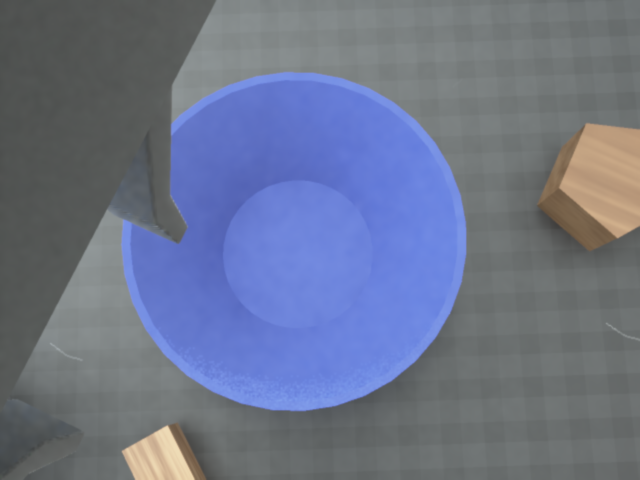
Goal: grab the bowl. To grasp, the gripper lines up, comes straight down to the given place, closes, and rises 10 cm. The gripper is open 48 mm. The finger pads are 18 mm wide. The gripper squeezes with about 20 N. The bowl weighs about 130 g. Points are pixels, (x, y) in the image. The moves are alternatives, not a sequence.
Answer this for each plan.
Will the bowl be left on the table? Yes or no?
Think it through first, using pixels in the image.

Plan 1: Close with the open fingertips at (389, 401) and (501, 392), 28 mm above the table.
Way in: a finger hits the bowl at (380, 381).
Answer: Yes

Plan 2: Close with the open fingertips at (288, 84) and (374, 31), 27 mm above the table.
Way in: a finger hits the bowl at (296, 80).
Answer: Yes
